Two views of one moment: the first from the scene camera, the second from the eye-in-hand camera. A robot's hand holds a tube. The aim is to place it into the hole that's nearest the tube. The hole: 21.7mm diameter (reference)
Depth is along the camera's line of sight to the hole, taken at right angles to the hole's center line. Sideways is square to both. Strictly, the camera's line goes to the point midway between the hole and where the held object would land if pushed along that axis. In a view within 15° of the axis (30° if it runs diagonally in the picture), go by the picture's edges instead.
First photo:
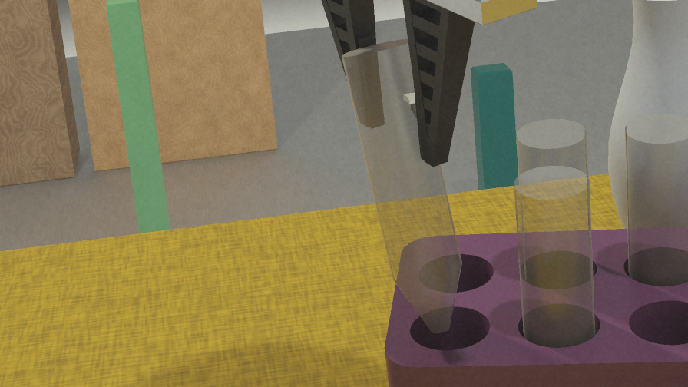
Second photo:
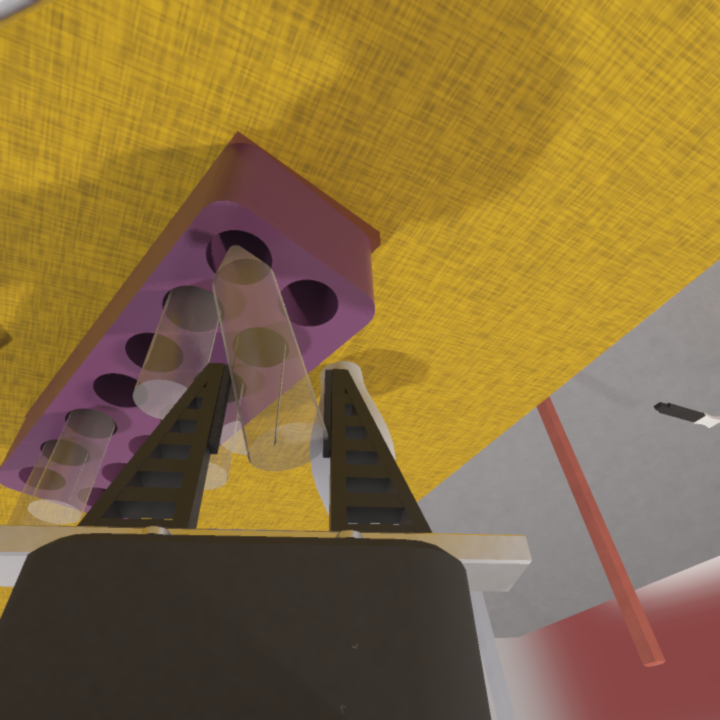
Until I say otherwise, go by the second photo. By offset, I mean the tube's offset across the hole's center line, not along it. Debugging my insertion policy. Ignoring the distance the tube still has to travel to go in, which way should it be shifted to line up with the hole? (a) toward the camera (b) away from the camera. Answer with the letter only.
b

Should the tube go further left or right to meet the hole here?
right

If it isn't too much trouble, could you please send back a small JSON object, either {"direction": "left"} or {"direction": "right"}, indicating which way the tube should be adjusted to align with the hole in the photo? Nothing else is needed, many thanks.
{"direction": "right"}

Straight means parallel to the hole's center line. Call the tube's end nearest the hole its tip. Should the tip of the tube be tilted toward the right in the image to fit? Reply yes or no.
yes

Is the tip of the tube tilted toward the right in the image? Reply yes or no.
no
